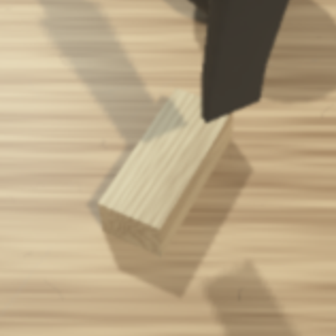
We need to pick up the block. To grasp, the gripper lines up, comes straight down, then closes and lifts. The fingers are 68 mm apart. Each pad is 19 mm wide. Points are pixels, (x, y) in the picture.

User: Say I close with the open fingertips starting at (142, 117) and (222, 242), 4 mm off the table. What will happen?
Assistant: It's held firmly, and lifts cleanly.
